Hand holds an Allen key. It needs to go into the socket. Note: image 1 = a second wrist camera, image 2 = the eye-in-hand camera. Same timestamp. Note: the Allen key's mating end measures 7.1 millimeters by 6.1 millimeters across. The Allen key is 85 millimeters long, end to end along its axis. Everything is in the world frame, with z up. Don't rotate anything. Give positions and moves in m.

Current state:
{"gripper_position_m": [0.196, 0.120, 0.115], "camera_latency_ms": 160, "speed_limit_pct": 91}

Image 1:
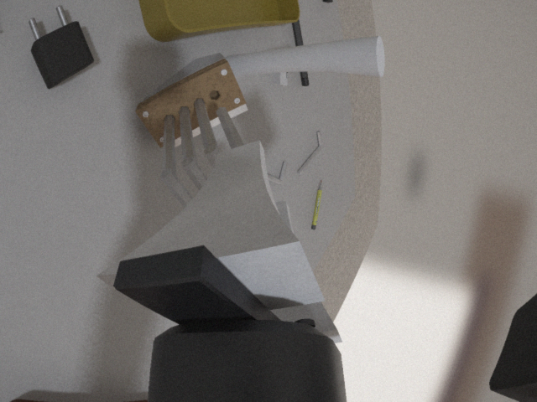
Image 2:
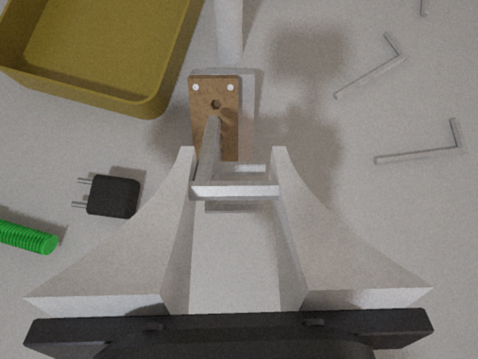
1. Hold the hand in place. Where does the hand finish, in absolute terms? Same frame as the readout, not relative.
[0.196, 0.120, 0.115]

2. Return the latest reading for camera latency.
160 ms
